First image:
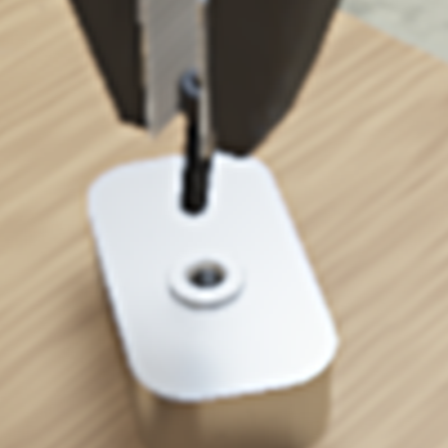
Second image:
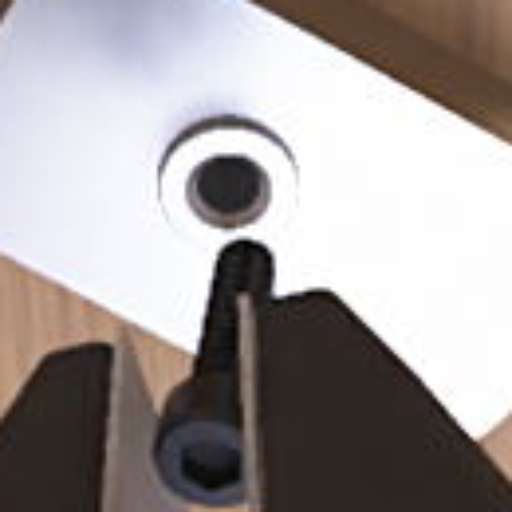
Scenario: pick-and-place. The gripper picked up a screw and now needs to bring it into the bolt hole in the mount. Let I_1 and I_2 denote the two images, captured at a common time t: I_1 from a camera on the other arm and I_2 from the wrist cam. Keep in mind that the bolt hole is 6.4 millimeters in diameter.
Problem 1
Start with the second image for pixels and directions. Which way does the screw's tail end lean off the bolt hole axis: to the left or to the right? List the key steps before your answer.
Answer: Leading end at (246, 262)
20 mm back along its center line: (223, 394)
If it were straight, that would be at (252, 386)
The difference has a component of 29.7 px to the left
At about 12.5 px/mm, that's 29.7 / 12.5 = 2.4 mm
Its tail end leans asin(2.4 / 20) = 7° that way, so its leading end points to the right
So: left

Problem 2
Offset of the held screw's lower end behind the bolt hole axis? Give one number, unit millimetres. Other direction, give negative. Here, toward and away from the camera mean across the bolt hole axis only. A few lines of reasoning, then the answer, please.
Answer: The second image: leading end at (246, 262), bolt hole at (228, 191)
The first image: leading end at (193, 208), bolt hole at (206, 274)
Let g be the gap along the axis, d the offset away from the second image's camera, and s the offset to the right in the second image
s ≈ 1.4 mm
In the second image it looks 6.4 mm out along the axis: 0.46 g + 0.89 d - 0.01 s = 6.4
In the first image it looks 11.9 mm out along the axis: 0.73 g + 0.48 d + 0.48 s = 11.9
Solving: g = 16.1 mm, d = -1.1 mm
So: -1.1

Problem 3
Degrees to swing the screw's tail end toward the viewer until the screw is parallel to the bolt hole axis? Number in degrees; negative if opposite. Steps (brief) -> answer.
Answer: Leading end at (246, 262)
20 mm back along its center line: (223, 394)
If it were straight, that would be at (252, 386)
The difference has a component of 7.7 px away from the viewer
At about 10.58 px/mm, that's 7.7 / 10.58 = 0.7 mm
Its tail end leans asin(0.7 / 20) = 2° that way, so its leading end points toward the viewer
So: 2
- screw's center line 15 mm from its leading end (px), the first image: (199, 144)
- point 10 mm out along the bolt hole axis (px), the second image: (230, 241)
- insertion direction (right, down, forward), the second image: [0.06, -0.39, 0.92]
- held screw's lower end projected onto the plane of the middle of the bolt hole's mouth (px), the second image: (242, 180)
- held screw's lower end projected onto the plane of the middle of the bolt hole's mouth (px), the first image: (196, 274)
